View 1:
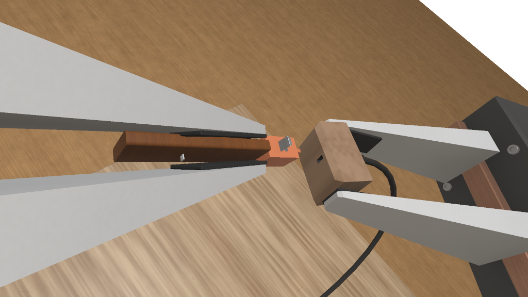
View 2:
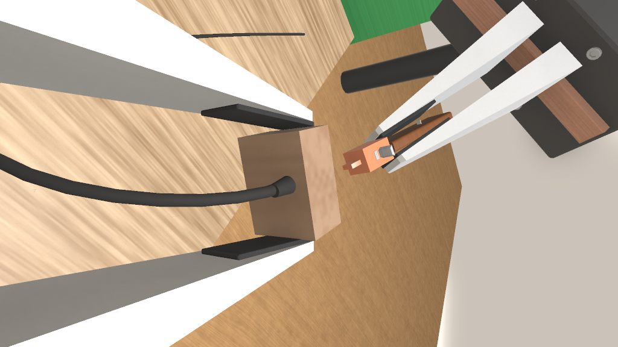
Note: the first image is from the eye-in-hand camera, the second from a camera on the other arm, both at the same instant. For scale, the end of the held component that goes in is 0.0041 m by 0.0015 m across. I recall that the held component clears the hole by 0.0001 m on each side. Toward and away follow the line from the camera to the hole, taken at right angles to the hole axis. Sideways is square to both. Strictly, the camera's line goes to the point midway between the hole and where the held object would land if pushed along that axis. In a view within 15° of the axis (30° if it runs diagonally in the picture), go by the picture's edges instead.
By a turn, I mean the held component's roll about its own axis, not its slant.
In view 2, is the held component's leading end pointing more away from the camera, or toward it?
toward
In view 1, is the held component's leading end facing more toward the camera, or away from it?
away
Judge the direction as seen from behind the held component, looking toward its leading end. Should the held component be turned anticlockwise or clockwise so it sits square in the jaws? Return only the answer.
clockwise
